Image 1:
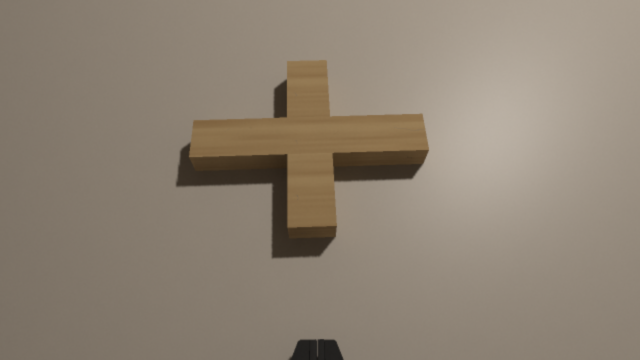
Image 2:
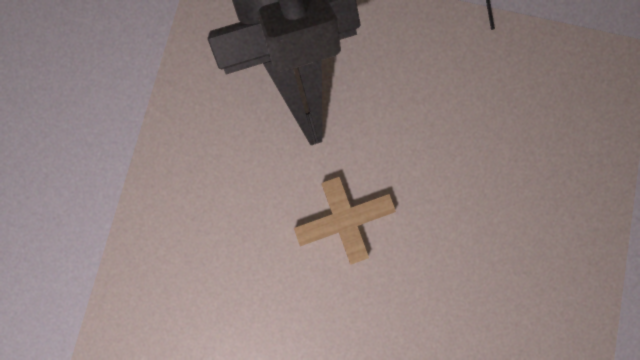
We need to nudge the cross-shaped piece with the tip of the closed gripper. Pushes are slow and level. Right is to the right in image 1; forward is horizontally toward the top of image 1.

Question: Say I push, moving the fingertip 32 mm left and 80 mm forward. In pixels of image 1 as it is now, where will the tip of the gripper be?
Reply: (240, 142)

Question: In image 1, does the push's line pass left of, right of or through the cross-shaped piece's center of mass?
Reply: Left of it

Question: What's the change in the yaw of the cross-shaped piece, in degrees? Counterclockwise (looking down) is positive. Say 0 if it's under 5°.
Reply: -38
